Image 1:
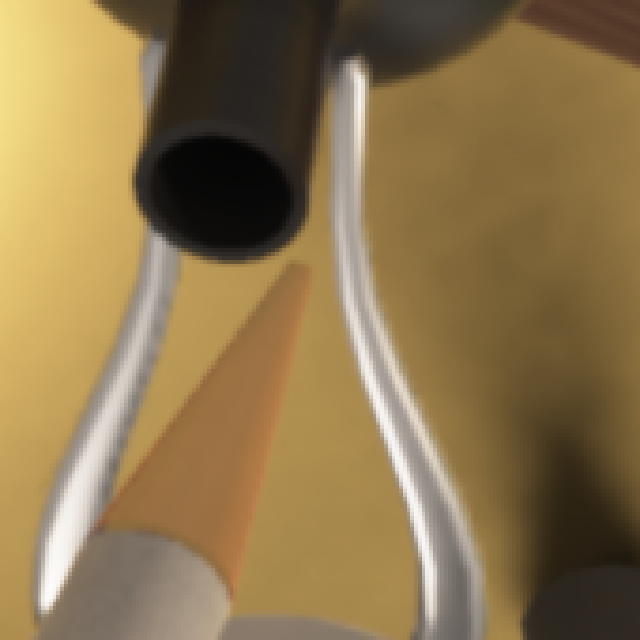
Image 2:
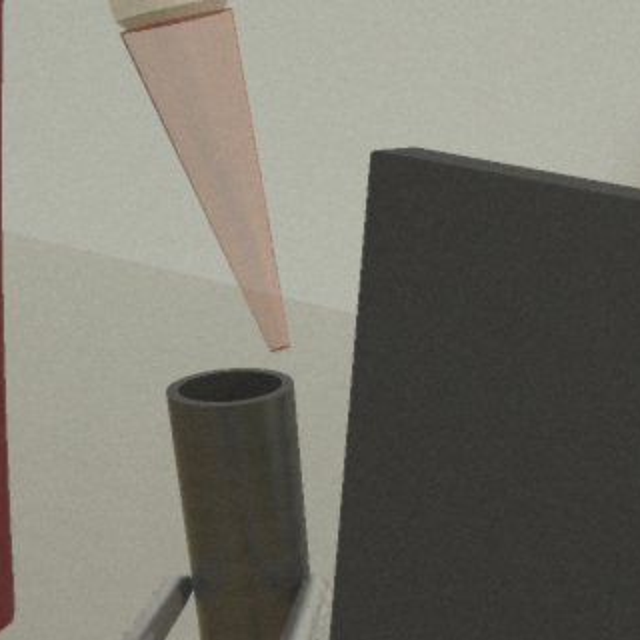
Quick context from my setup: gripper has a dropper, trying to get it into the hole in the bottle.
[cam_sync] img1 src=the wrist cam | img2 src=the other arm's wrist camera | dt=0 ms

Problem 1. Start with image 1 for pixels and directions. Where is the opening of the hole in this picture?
(221, 194)

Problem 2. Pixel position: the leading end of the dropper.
(299, 271)

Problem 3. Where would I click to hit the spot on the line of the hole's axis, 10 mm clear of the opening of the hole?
(206, 270)

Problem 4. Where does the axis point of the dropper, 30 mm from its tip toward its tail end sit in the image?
(177, 531)

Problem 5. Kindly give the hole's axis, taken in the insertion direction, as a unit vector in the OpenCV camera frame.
[-0.03, -0.74, 0.68]

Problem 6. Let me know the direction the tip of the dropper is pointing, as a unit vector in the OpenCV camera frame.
[0.18, -0.73, 0.66]

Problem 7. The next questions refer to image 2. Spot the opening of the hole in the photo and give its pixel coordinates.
(230, 385)

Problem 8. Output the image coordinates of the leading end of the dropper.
(280, 349)

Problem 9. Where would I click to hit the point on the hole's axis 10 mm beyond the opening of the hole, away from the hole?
(221, 301)

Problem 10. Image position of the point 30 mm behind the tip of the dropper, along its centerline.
(191, 67)

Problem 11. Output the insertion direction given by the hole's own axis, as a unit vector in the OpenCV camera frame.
[0.00, 0.92, 0.39]

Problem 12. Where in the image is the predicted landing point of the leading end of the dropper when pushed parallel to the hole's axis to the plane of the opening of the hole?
(284, 394)

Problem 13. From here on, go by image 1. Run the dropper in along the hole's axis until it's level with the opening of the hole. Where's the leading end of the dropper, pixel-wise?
(305, 232)

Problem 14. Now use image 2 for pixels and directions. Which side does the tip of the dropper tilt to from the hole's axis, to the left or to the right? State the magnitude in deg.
right, 12°

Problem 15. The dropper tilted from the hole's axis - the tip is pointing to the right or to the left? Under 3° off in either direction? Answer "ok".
right

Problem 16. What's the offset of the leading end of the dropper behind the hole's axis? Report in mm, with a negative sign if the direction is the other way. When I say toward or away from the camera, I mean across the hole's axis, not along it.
-4.8

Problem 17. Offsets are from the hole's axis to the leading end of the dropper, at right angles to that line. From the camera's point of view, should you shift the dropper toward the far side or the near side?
The far side
